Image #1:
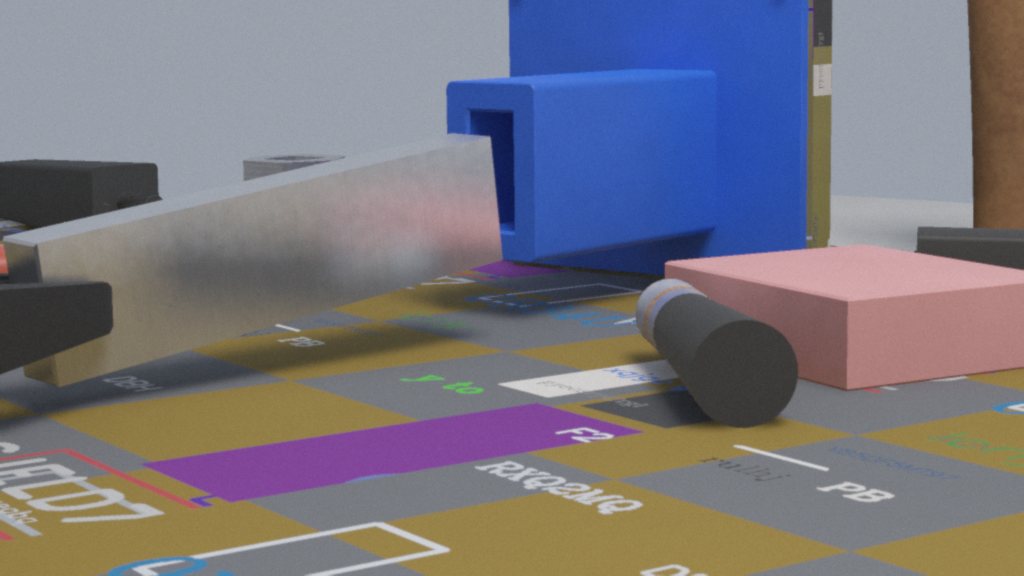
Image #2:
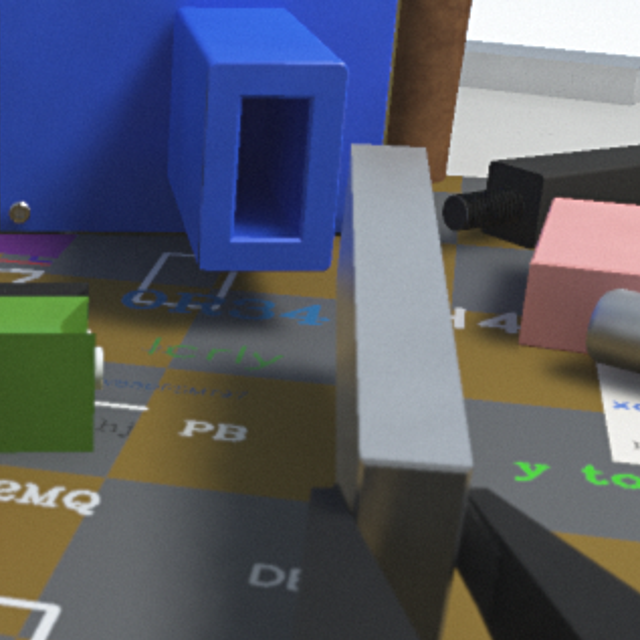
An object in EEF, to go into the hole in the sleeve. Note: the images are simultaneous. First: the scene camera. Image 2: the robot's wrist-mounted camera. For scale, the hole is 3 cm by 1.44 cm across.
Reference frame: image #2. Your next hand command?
Swing the object's rear end 9.7° right and 6.9° up in the image, pivoting on its leading end. Shift the object 18.0 mm left and 3.2 mm up in the image. Then push it straight in.
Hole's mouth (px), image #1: (490, 171)
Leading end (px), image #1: (479, 195)
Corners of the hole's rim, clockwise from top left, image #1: (467, 111), (511, 112), (512, 232), (469, 228)
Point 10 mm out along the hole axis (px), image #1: (464, 174)
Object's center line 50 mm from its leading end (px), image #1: (309, 239)
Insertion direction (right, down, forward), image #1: [0.63, -0.12, 0.76]
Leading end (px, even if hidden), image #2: (379, 216)
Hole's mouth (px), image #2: (271, 170)
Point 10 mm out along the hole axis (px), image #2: (278, 181)
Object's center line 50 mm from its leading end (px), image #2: (386, 327)
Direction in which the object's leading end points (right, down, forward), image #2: [0.16, -0.53, 0.83]
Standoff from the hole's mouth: 25.8 mm
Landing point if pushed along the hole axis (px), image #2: (354, 185)
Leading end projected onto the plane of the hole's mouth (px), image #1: (546, 187)
